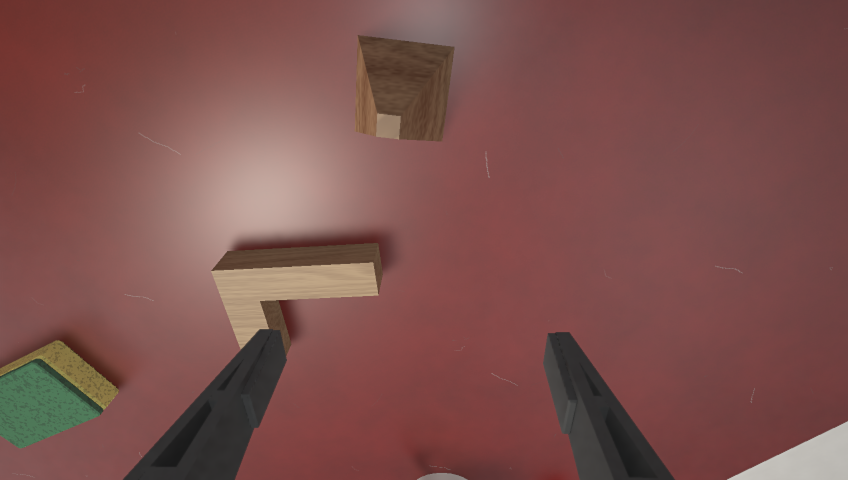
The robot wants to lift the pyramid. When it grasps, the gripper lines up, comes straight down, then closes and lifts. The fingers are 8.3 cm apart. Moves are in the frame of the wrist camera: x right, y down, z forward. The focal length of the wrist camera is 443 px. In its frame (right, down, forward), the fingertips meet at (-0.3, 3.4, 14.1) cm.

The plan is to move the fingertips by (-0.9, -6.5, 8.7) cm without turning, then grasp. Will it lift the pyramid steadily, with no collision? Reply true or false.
false
